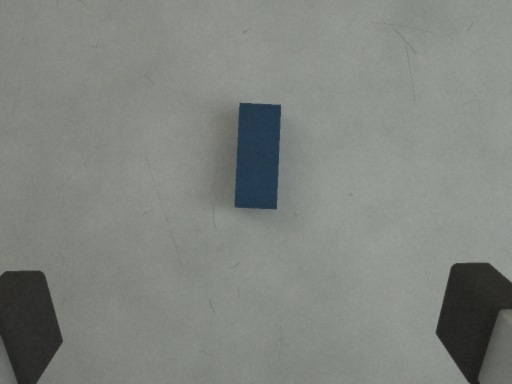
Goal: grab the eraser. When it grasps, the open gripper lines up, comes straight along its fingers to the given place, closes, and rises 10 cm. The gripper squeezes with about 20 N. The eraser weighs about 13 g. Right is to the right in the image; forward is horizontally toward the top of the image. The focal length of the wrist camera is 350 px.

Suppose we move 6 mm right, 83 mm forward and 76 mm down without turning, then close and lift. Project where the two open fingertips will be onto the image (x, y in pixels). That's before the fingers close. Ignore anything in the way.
(156, 98) and (366, 96)

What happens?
The fingers miss it, and close on air.

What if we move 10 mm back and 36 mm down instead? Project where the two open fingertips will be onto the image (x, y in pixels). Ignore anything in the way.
(107, 307) and (390, 302)

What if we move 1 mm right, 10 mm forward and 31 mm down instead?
(107, 256) and (398, 251)

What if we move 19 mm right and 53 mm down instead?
(170, 273) and (418, 268)

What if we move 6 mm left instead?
(34, 308) and (421, 300)

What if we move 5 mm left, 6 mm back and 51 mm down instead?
(111, 288) and (365, 283)

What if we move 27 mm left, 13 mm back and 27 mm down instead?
(18, 326) and (325, 320)
